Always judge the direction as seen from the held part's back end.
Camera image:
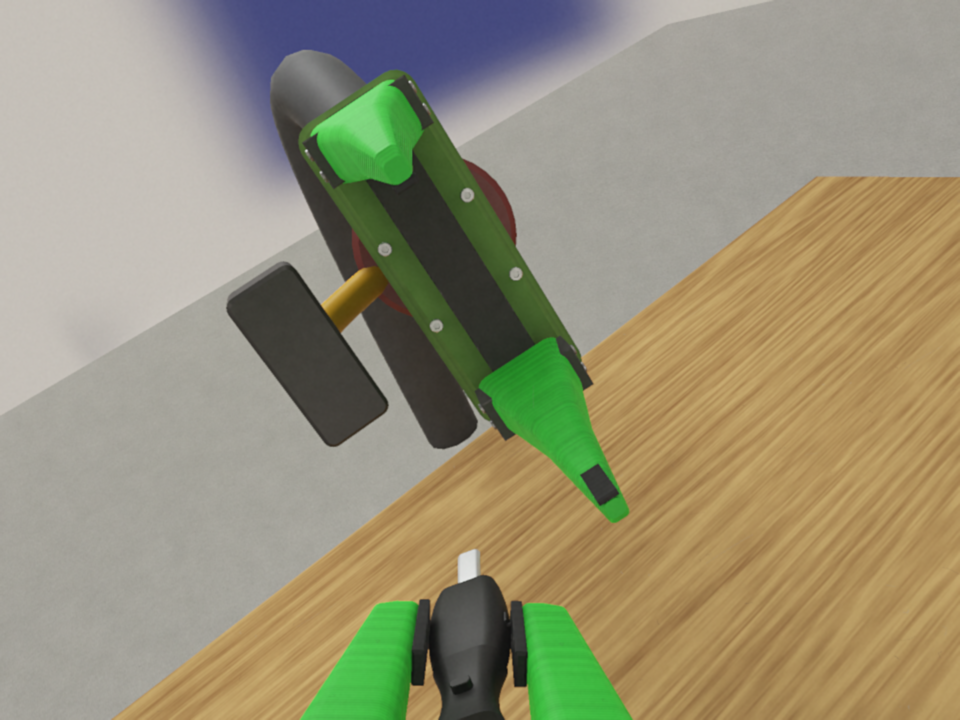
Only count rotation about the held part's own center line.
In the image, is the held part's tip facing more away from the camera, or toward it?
Away

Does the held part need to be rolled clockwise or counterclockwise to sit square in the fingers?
Clockwise
